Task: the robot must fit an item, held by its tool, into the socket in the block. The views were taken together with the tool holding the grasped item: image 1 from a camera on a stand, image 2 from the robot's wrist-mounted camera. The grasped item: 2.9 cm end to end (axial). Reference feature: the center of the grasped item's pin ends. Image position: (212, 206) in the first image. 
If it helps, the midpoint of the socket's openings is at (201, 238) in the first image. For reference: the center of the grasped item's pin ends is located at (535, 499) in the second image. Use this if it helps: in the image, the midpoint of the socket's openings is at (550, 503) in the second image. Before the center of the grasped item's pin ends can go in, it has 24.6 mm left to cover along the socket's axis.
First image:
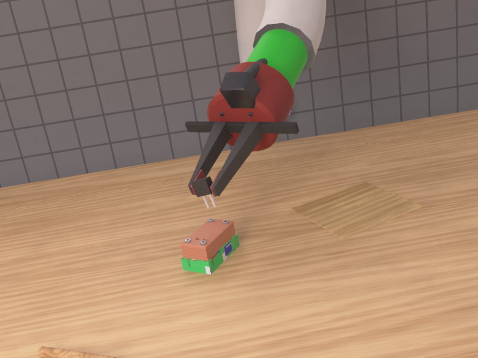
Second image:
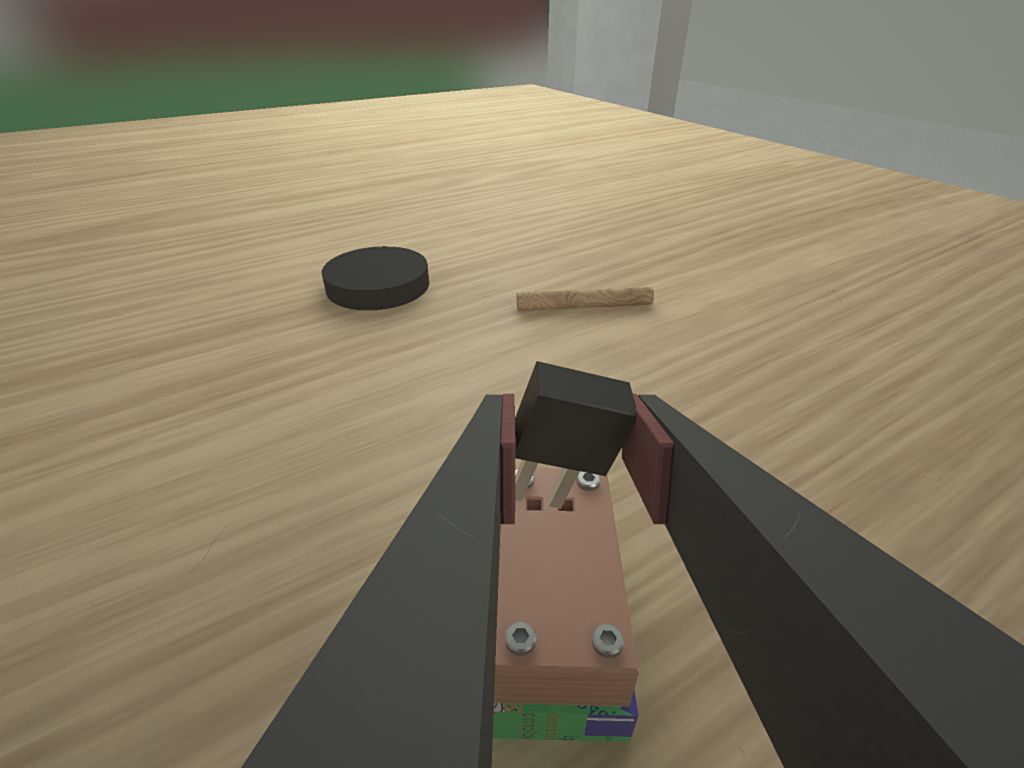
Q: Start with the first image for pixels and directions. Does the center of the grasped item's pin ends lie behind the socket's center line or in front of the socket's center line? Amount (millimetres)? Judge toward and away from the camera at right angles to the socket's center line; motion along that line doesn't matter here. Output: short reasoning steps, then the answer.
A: The first image: tip at (212, 206), socket at (201, 238)
The second image: tip at (535, 499), socket at (550, 503)
Let g be the gap along the axis, d the offset away from the first image's camera, and s the offset to the right in the first image
s ≈ 15.6 mm
In the first image it looks 28.1 mm out along the axis: 0.89 g + 0.45 d - 0.01 s = 28.1
In the second image it looks 0.7 mm out along the axis: 0.66 g - 0.57 d - 0.49 s = 0.7
Solving: g = 24.7 mm, d = 14.0 mm
=> Behind, 14.0 mm
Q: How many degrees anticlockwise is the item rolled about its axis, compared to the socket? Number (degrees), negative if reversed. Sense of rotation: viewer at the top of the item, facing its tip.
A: 1
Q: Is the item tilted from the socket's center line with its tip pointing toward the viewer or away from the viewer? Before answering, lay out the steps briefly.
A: If it were straight, the item would be seen about 66° from end-on
It's seen about 76° from end-on
Its top leans 76 - 66 = 10° away from the viewer, so its tip points toward the viewer
=> Toward
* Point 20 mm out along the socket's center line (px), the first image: (197, 220)
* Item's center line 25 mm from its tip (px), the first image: (202, 183)
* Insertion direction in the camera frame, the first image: [0.14, 0.92, 0.37]
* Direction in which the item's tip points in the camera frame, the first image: [0.37, 0.91, 0.21]
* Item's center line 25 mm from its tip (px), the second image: (578, 405)
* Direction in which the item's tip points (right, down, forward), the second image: [-0.27, 0.76, 0.59]
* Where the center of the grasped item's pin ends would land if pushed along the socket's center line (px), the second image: (532, 574)
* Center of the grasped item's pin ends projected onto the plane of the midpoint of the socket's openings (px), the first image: (216, 229)
